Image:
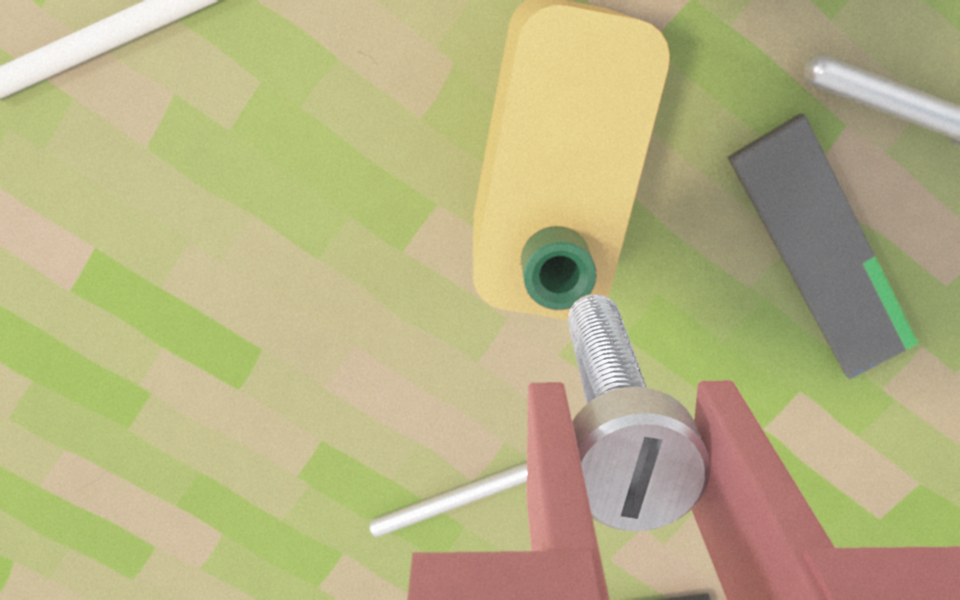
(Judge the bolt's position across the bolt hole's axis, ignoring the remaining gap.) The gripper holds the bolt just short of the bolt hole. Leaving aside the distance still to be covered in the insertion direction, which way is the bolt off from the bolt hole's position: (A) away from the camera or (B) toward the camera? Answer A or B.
B
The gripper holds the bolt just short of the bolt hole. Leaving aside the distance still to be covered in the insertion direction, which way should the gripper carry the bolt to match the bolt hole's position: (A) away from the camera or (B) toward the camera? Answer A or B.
A
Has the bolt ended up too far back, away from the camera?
No
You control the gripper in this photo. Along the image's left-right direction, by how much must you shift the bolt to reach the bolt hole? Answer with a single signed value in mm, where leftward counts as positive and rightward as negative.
+3.6 mm
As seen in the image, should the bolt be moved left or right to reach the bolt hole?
Left
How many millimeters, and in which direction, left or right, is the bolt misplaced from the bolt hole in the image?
3.6 mm, right
